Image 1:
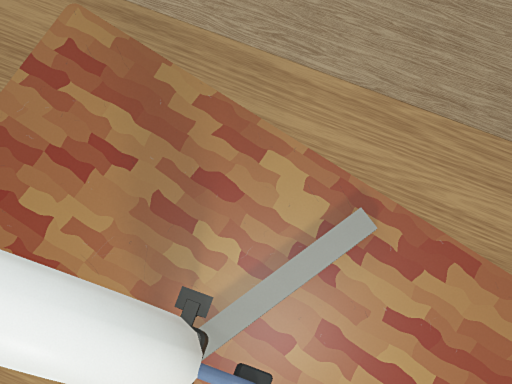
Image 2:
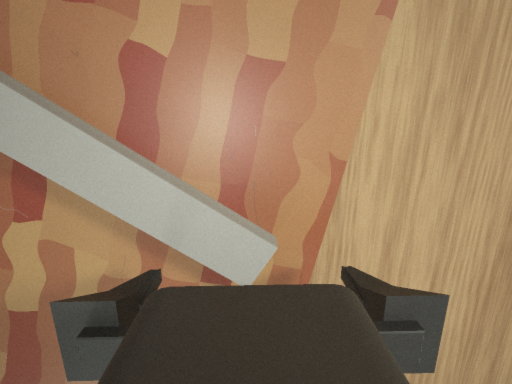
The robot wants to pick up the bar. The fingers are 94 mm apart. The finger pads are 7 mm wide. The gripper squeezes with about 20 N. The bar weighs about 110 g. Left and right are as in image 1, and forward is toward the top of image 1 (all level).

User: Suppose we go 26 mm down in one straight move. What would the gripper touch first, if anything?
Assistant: The table
